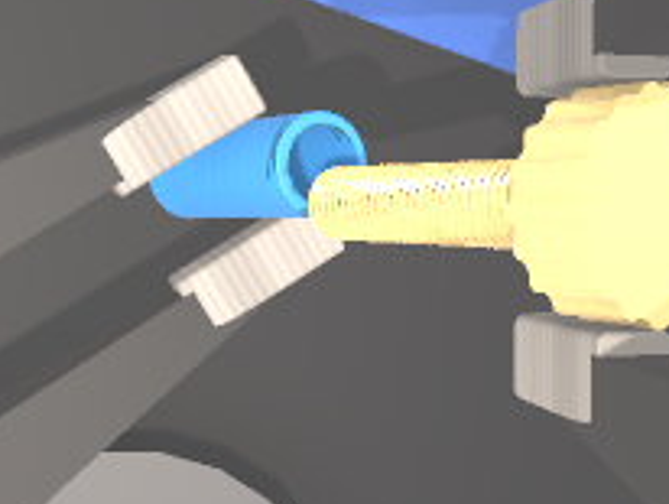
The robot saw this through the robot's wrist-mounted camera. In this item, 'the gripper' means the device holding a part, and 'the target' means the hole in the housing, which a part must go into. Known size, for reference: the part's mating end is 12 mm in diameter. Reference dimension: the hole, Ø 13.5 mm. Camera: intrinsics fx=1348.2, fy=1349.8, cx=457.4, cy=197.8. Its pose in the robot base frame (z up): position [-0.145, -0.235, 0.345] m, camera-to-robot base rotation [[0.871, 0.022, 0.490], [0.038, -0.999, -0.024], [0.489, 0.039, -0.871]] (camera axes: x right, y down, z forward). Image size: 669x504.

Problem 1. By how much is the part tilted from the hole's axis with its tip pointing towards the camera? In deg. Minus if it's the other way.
-1.8

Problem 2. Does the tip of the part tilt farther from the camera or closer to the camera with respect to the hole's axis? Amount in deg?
Farther, 1.8°

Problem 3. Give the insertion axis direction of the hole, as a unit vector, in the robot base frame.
[-0.15, -0.06, -0.99]

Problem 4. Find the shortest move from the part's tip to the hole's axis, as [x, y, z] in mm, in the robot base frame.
[0.1, 6.3, -0.4]

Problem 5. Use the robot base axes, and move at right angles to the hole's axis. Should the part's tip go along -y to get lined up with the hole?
No
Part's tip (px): (338, 203)
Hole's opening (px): (323, 164)
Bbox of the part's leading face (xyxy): [307, 167, 369, 239]
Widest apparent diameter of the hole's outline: 83 px
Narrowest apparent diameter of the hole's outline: 70 px
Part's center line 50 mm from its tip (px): (542, 204)
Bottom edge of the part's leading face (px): (340, 239)
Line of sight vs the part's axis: 31.4°
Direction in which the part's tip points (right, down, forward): [-0.59, 0.00, 0.80]
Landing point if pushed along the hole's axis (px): (322, 203)
